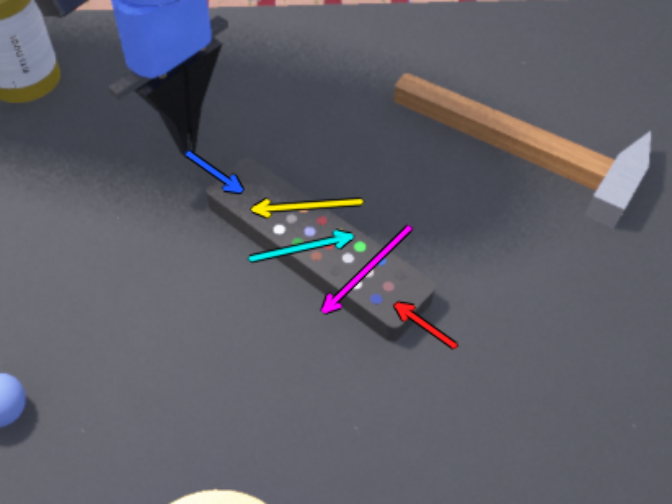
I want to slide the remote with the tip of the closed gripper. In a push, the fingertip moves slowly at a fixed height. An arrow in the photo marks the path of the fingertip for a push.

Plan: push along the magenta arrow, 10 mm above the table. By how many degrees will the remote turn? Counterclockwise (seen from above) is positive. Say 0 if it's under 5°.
-37
